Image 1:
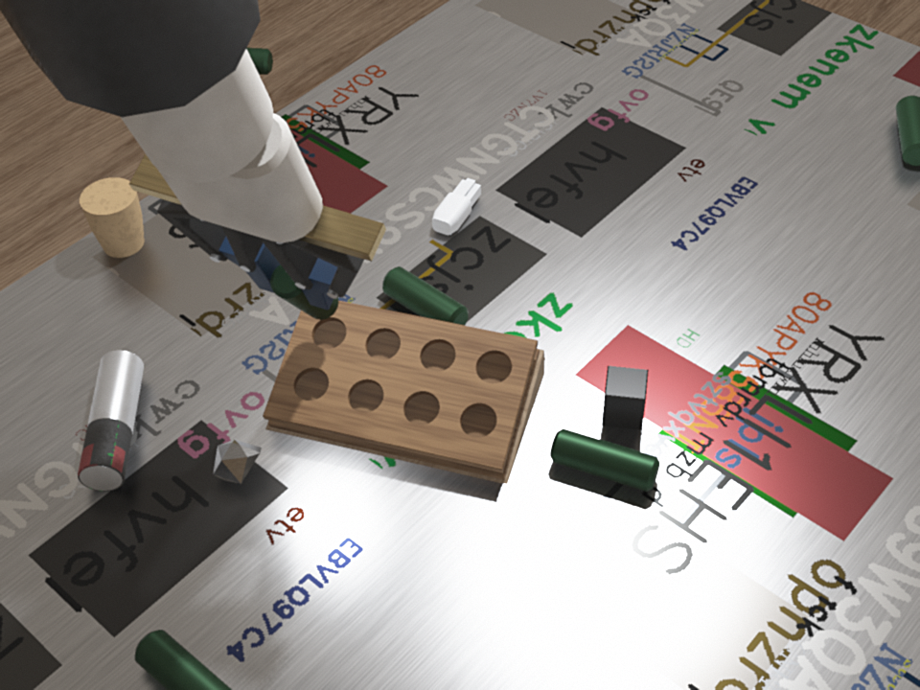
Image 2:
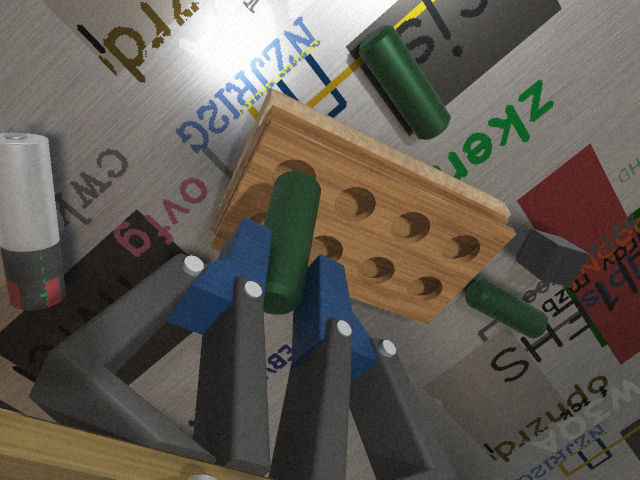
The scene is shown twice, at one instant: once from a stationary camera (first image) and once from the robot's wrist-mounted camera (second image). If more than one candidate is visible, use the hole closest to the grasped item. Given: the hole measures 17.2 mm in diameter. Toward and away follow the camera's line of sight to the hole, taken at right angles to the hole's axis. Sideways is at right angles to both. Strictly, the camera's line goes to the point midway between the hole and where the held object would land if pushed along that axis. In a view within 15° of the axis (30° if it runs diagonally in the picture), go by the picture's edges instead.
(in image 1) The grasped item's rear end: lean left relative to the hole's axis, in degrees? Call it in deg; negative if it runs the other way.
12
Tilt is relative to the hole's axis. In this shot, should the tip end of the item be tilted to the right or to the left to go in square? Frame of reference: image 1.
It should be tilted to the left.
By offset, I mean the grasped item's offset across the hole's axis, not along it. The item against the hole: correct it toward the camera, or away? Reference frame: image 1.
toward the camera
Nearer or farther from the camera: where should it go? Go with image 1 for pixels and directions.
nearer
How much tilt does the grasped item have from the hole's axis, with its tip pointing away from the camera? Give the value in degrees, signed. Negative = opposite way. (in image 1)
10
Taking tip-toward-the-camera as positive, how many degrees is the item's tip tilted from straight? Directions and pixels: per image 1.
-10 degrees
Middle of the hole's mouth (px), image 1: (329, 332)
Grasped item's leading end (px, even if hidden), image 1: (323, 303)
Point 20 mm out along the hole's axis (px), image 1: (320, 314)
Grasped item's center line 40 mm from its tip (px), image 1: (293, 284)
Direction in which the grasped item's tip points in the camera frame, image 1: [0.22, 0.18, 0.96]
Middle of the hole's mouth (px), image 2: (294, 178)
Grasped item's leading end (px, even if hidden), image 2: (298, 184)
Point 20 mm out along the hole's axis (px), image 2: (293, 207)
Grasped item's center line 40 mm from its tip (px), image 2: (277, 277)
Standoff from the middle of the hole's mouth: 16.4 mm
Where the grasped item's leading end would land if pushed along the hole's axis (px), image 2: (299, 162)
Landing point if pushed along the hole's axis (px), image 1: (330, 319)
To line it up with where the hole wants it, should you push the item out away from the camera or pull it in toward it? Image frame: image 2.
Push out
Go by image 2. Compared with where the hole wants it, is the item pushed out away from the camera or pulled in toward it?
Pulled in
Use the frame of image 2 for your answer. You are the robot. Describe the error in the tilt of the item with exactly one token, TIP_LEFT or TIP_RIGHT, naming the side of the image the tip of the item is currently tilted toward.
TIP_RIGHT
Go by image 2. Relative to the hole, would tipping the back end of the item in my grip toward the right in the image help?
Yes
